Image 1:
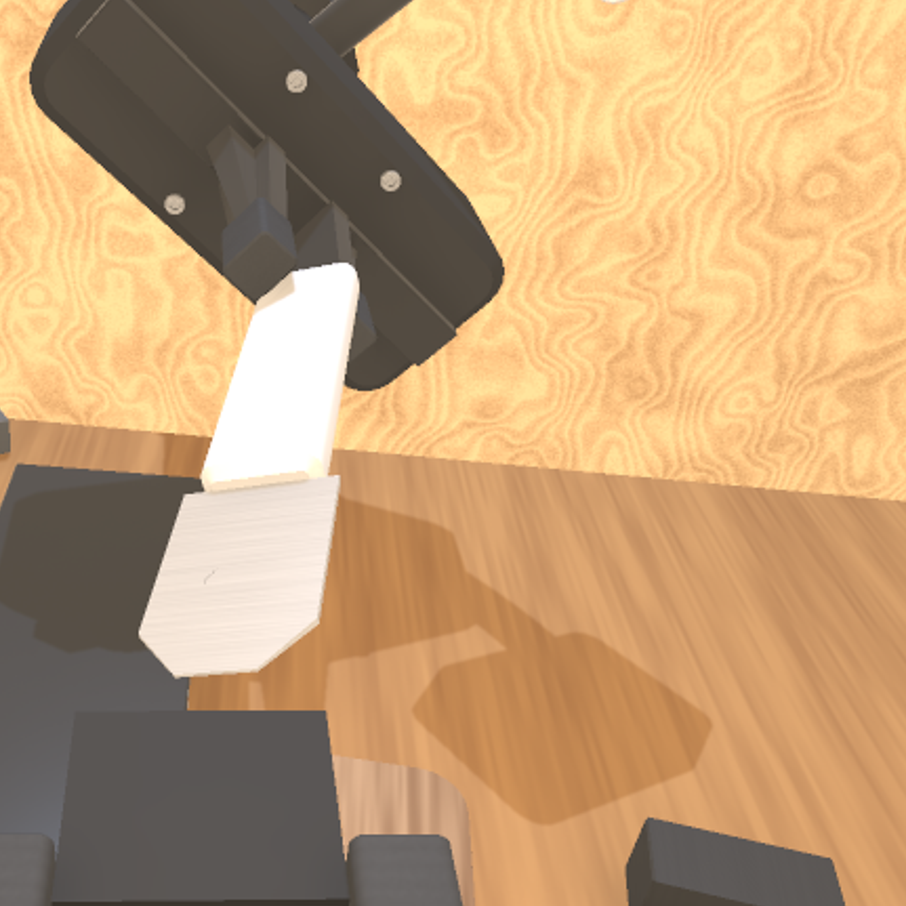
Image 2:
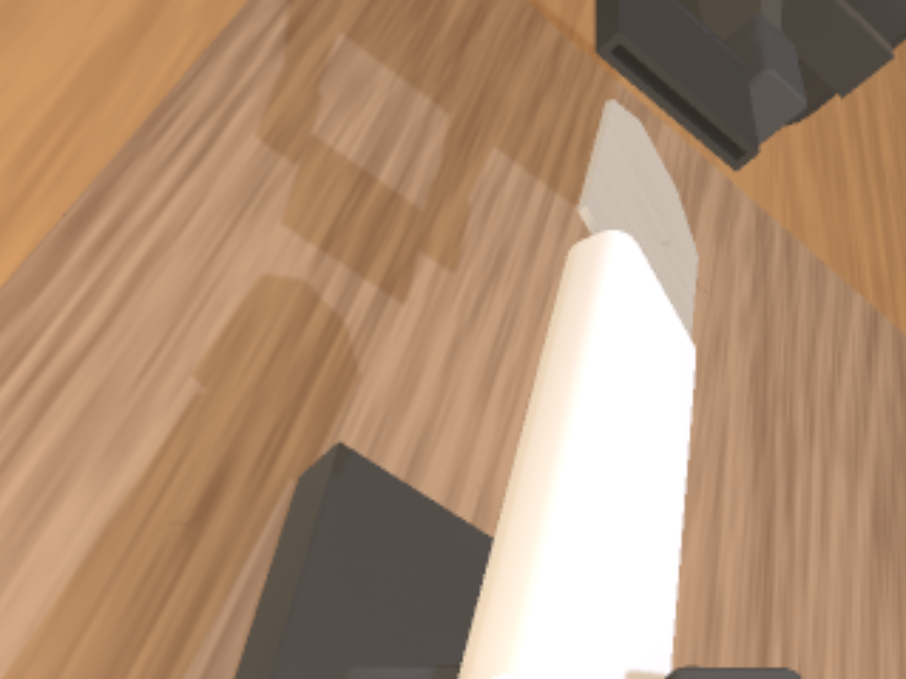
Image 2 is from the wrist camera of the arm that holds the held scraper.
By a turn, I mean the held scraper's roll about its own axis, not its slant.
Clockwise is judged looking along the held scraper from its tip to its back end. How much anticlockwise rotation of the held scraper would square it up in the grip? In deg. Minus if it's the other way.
28
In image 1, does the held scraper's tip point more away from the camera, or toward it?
toward
